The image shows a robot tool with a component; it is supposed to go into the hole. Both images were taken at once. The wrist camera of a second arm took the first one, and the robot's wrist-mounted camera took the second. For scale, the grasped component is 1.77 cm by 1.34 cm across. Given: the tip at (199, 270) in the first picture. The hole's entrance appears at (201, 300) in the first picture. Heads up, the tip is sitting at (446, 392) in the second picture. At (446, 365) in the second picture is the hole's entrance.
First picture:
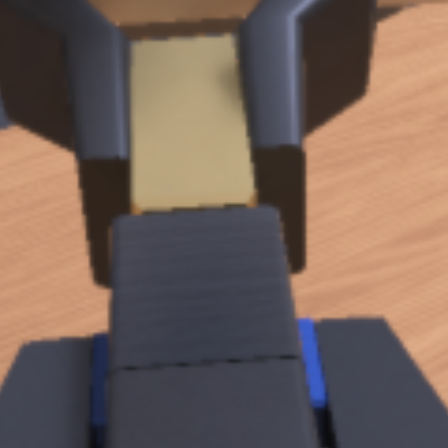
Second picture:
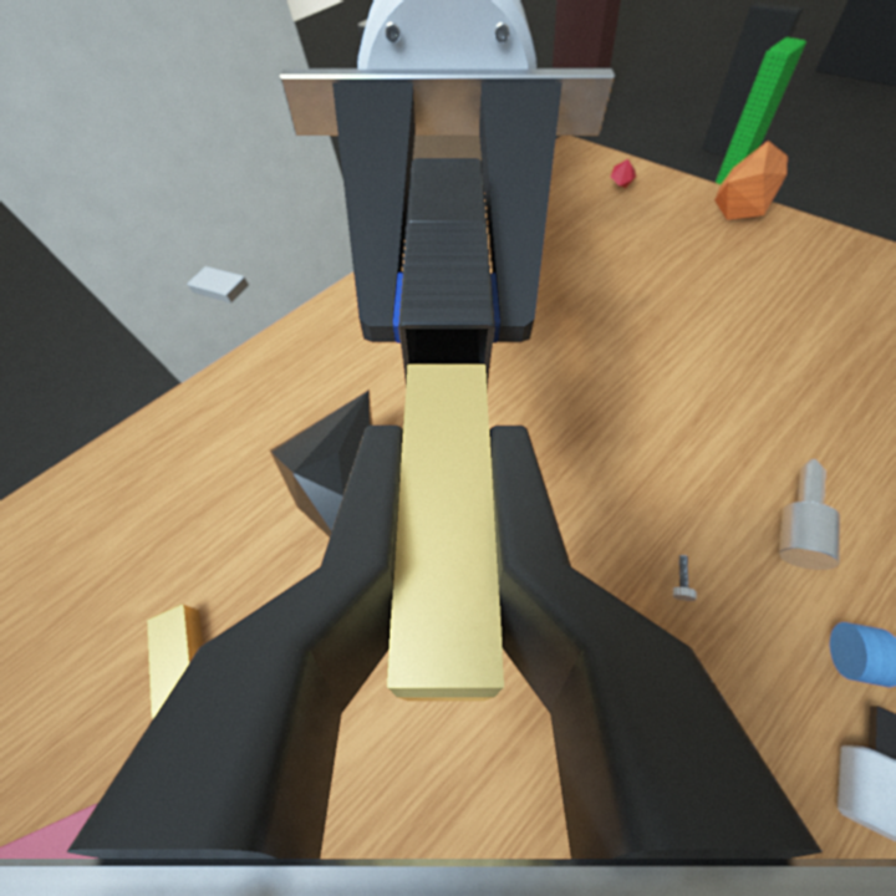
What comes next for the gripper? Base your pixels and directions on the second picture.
It's lined up and straight, so guide it straight in.
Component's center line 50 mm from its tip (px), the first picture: (186, 100)
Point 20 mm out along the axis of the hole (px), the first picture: (195, 219)
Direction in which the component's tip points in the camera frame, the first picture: [0.05, 0.53, -0.84]
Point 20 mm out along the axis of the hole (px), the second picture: (446, 451)
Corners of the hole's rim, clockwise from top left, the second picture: (404, 328), (488, 328), (481, 395), (412, 395)
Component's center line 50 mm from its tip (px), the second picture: (446, 691)
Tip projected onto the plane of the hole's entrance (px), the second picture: (446, 365)
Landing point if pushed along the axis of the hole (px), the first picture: (201, 300)
